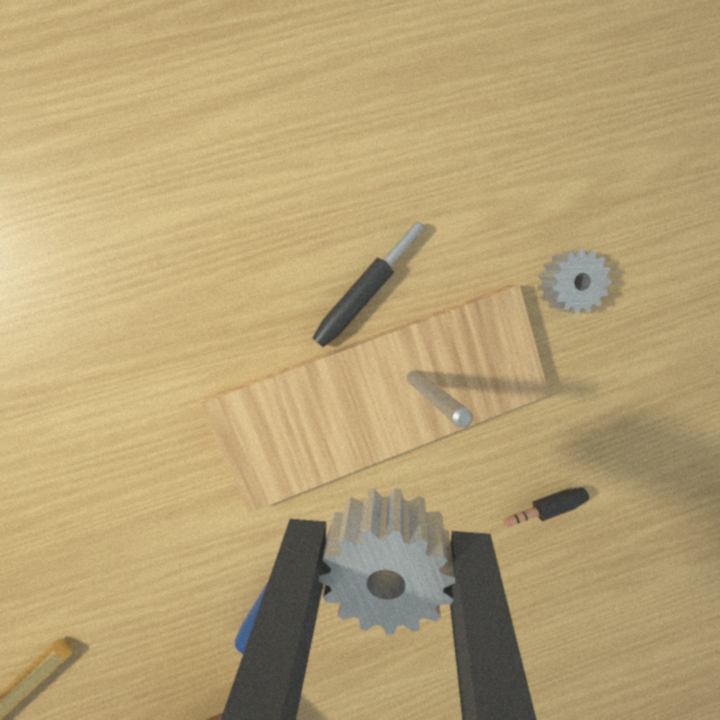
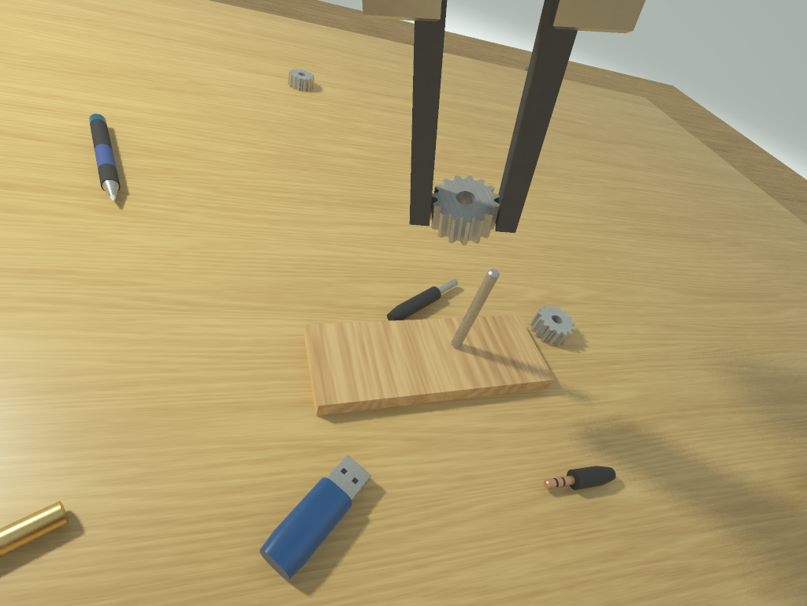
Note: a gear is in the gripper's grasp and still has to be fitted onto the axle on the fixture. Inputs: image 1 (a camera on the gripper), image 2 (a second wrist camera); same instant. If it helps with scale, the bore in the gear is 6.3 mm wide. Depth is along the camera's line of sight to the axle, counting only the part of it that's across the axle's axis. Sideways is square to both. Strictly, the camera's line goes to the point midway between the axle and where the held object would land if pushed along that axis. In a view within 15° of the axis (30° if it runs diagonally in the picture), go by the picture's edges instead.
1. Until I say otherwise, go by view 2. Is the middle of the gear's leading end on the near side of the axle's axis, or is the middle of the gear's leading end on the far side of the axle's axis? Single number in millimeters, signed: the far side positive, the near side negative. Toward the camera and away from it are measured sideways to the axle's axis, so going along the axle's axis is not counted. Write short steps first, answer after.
View 2: leading end at (462, 221), axle at (494, 271)
View 1: leading end at (388, 538), axle at (464, 419)
Let g be the gap along the axis, d the offset away from view 2's camera, and s the offset to the right in view 2
s ≈ -18.9 mm
In view 2 it looks 10.2 mm out along the axis: 0.81 g + 0.58 d + 0.04 s = 10.2
In view 1 it looks 25.5 mm across the axis (down is positive): -0.93 d - 0.37 s = 25.5
Solving: g = 27.8 mm, d = -19.9 mm
Answer: -19.9

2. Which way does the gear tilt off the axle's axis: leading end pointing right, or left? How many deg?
9 deg right

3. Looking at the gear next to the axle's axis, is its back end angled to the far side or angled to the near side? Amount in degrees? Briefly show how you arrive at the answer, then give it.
If it were straight, the gear would be seen about 59° from end-on
It's seen about 45° from end-on
Its back end leans 59 - 45 = 14° to the near side, so its leading end points to the far side
Answer: 14 deg to the near side
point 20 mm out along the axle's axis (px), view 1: (500, 448)
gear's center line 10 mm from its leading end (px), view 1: (386, 582)
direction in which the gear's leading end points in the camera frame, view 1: [0.09, -0.35, 0.93]
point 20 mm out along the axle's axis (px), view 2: (514, 233)
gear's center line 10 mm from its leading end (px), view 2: (465, 198)
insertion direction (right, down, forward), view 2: [-0.25, 0.68, 0.69]
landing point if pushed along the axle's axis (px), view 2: (437, 278)
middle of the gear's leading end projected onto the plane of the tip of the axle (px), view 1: (365, 475)

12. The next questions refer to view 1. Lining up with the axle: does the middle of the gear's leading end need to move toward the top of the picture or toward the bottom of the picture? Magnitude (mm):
13.0 mm up

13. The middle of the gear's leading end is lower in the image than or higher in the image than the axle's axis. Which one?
lower

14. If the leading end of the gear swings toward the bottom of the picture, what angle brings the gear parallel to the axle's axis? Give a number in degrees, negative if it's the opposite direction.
11

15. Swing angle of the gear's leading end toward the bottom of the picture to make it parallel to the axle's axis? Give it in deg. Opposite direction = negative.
11
